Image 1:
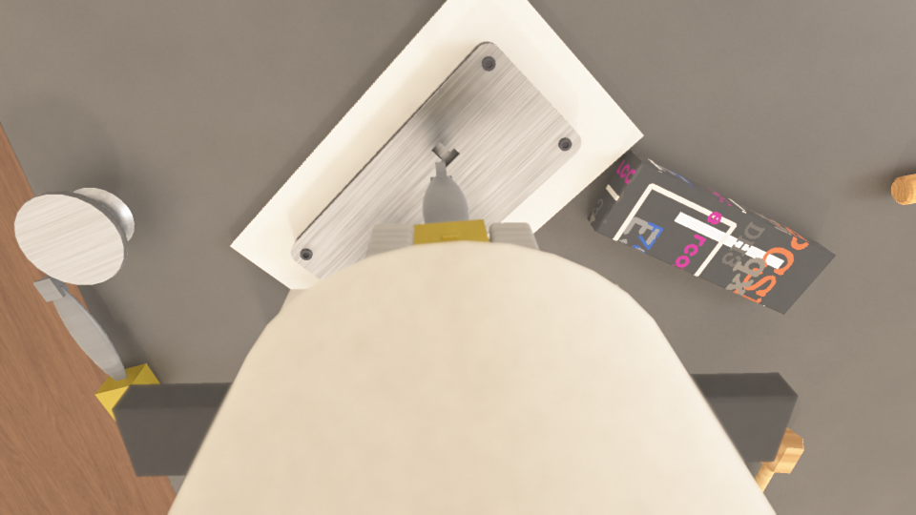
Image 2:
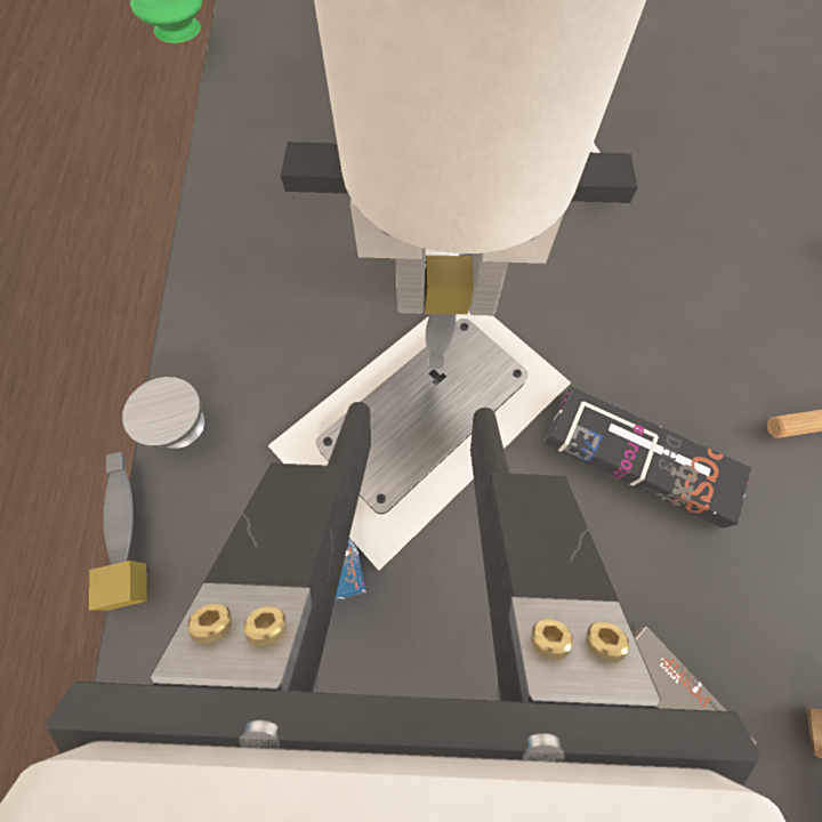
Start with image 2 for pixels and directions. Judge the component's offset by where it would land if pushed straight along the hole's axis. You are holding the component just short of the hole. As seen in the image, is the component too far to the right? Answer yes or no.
No
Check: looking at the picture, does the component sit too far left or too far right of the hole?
Too far left
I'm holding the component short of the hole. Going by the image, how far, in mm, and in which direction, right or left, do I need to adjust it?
1.4 mm, right
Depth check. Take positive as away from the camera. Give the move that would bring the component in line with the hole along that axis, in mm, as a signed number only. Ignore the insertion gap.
+0.8
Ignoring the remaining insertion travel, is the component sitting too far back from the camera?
No.
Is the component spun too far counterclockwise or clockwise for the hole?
Clockwise
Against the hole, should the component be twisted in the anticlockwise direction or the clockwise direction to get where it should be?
anticlockwise
